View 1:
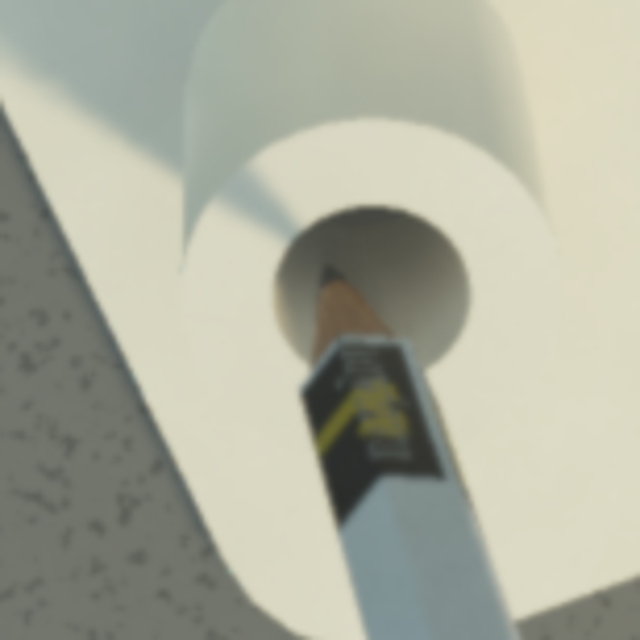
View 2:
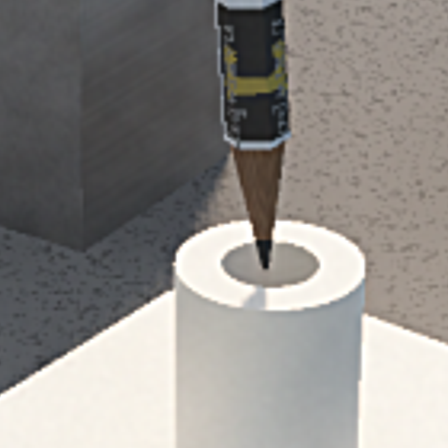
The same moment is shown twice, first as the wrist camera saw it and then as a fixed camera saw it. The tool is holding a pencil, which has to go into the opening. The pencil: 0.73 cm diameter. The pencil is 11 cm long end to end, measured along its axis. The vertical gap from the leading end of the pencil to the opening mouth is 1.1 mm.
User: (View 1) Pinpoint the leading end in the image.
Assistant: [329, 270]

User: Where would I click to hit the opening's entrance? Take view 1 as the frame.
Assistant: [371, 296]

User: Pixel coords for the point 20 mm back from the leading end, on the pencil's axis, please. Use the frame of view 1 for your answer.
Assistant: [378, 431]

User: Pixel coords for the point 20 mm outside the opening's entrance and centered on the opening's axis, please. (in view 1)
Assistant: [385, 469]

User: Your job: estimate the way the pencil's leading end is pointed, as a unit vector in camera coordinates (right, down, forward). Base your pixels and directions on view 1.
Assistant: [-0.06, -0.29, 0.96]

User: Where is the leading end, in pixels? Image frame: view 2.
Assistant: [265, 268]

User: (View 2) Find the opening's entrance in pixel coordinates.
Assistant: [270, 263]

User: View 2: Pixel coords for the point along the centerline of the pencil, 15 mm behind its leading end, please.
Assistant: [257, 142]

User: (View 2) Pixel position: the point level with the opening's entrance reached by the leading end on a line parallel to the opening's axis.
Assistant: [265, 276]

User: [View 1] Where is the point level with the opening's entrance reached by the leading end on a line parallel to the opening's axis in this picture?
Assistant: [328, 262]

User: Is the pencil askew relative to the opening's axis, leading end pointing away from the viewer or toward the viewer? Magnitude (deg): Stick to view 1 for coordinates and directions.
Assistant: 1° away

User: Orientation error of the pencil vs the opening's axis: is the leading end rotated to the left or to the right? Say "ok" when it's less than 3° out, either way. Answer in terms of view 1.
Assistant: left

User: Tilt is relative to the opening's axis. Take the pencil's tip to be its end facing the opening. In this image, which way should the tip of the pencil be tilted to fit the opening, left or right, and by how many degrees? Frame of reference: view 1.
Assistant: Right, 6 degrees

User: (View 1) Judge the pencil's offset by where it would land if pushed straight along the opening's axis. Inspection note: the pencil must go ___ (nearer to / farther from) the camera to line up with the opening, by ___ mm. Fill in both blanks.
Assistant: Farther from, 2 mm

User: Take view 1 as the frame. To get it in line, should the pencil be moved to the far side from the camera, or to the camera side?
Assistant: To the far side from the camera, 2 mm.

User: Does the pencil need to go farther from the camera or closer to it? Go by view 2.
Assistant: Farther from the camera, by 3 mm.

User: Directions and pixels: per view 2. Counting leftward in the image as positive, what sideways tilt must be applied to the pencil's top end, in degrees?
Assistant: -4°

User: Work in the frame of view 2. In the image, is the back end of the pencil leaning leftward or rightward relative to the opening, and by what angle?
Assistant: Leftward, 4°
